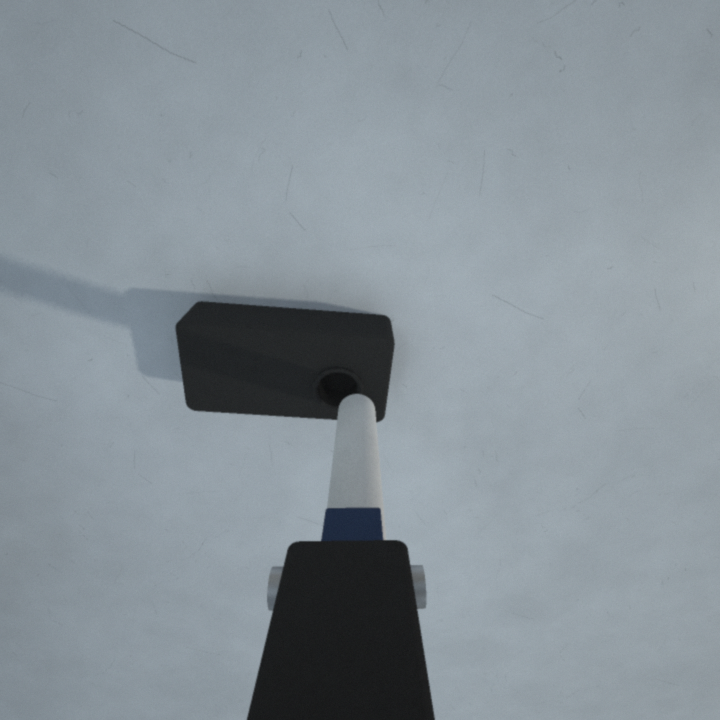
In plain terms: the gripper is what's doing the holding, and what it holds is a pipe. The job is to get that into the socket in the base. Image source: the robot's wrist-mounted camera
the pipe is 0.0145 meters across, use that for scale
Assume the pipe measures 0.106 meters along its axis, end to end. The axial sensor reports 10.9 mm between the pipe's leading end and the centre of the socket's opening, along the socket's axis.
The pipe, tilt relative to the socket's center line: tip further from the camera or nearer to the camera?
further

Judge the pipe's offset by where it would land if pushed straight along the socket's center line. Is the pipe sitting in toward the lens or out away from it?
out

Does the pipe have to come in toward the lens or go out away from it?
in

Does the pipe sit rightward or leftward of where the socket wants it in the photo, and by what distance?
Rightward, 7.9 mm

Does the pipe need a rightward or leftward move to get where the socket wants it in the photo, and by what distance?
Leftward, 7.9 mm

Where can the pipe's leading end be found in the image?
(356, 411)

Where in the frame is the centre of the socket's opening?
(337, 391)

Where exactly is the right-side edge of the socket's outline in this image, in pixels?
(358, 391)

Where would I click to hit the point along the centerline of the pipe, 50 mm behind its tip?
(355, 484)

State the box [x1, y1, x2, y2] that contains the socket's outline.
[317, 373, 358, 407]

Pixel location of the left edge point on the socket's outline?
(317, 390)

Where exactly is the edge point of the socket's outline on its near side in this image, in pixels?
(338, 373)

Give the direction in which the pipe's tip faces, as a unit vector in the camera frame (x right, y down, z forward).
[0.00, -0.30, 0.96]

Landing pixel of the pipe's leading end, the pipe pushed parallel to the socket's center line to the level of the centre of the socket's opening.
(356, 395)

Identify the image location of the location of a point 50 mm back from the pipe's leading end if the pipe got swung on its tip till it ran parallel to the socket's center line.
(356, 512)

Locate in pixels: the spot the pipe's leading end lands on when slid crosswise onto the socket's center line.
(336, 406)
